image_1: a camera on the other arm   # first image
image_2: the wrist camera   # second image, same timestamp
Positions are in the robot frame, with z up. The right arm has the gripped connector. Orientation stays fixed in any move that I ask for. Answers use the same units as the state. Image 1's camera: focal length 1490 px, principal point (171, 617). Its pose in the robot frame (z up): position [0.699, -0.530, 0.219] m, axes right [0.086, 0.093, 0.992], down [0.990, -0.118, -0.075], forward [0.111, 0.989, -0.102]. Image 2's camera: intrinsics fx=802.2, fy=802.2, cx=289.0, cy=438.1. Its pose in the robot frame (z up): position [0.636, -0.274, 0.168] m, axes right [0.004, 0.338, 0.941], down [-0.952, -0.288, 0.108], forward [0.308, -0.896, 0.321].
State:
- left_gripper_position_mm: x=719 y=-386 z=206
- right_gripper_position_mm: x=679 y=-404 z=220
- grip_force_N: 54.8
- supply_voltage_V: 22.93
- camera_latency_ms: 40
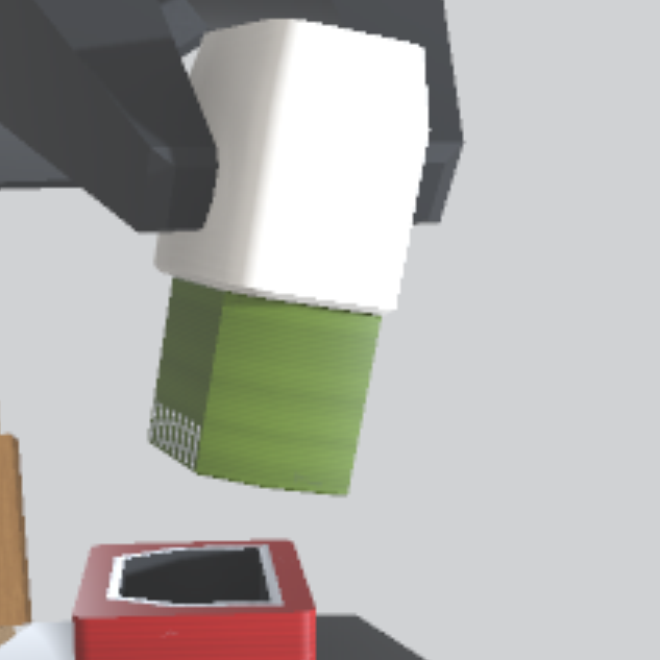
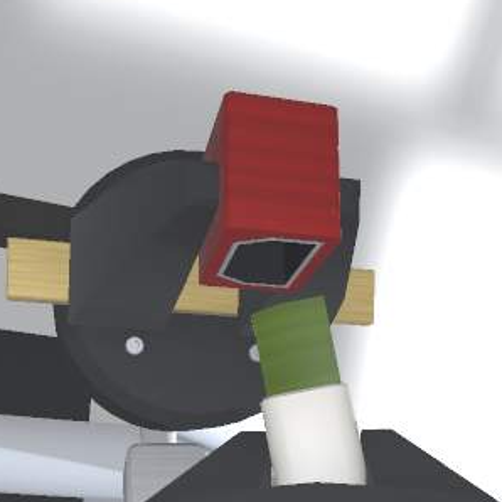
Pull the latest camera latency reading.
40 ms
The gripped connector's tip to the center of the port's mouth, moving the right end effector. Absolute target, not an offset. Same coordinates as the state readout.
x=689 y=-403 z=215
